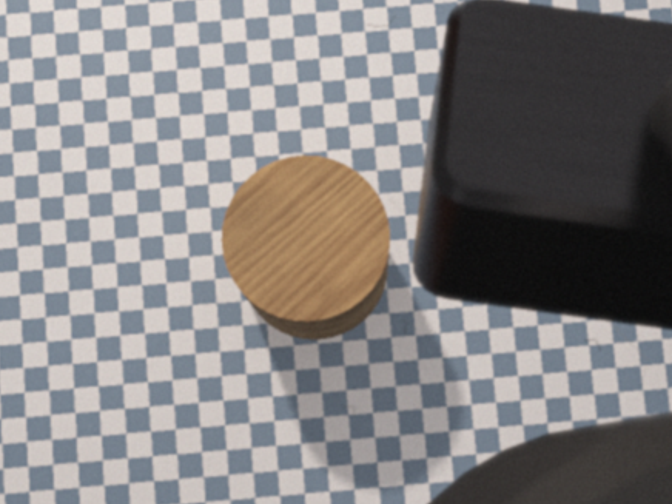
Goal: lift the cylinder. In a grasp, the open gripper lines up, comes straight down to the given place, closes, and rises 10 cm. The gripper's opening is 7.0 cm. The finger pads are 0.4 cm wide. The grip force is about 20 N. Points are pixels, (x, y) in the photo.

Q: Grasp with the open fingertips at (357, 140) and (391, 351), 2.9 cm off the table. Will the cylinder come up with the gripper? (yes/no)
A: no
